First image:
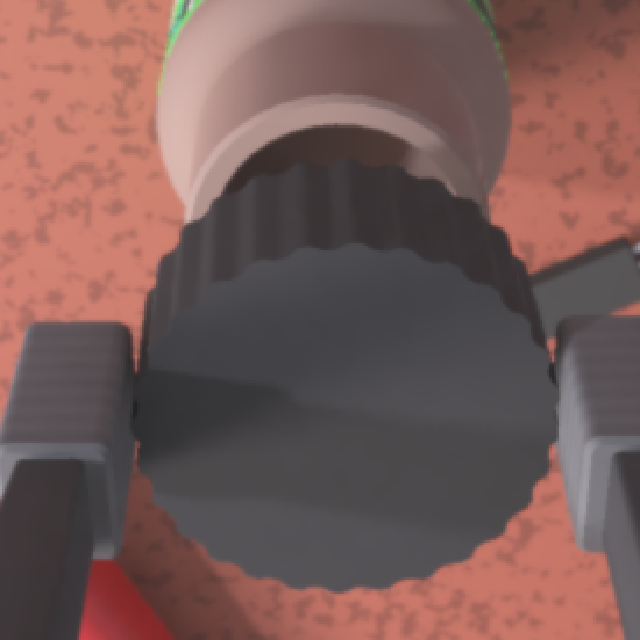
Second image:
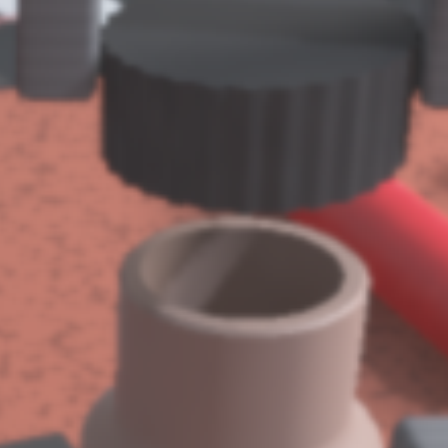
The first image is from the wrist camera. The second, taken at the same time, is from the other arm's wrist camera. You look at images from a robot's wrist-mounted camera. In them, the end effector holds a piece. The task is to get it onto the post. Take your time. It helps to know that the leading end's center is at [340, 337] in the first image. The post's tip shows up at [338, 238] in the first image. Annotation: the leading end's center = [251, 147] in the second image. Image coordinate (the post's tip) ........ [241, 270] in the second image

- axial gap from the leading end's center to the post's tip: 15 mm
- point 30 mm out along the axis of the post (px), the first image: [343, 428]
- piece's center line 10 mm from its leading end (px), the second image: [255, 61]
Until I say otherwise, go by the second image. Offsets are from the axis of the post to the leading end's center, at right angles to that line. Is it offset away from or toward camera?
Away
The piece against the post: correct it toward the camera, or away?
toward the camera
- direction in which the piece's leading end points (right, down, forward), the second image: [0.07, 0.82, 0.57]
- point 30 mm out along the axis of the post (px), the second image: [261, 17]
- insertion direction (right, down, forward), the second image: [0.05, 0.82, 0.57]
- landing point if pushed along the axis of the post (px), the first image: [338, 252]
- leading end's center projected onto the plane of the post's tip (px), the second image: [242, 264]
